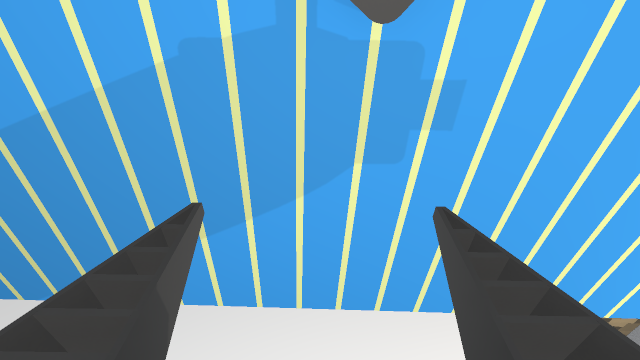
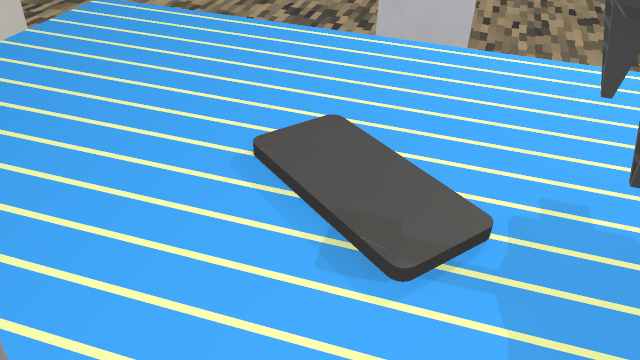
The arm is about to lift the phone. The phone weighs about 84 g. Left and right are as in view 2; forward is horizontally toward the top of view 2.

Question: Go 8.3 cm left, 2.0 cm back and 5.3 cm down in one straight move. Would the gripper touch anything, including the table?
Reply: No
